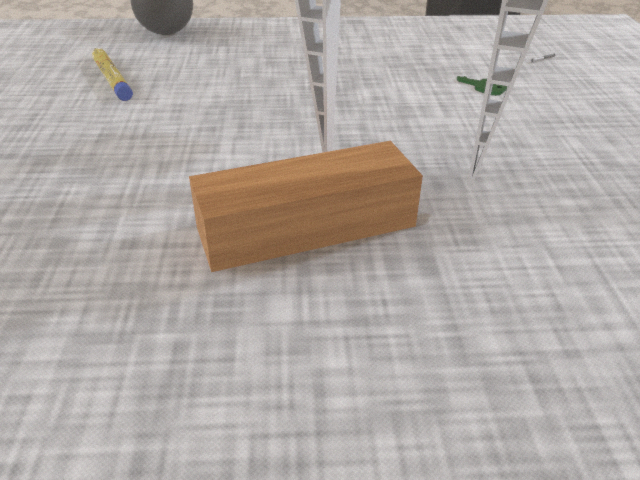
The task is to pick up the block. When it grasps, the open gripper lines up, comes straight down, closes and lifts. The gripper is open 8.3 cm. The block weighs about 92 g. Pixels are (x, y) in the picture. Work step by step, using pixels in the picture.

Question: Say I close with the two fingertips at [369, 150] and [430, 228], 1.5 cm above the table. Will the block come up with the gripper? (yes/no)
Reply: Way in: clear.
The fingers overlap it by 1.8 cm from their tips.
Width at the pads: 3.9 cm
Once gripped, the pads press on it head-on.
Weight: about 92 g
Center of mass: [306, 202], 5.6 cm horizontally from the middle of where it's gripped
The pads can hold that.
Answer: yes
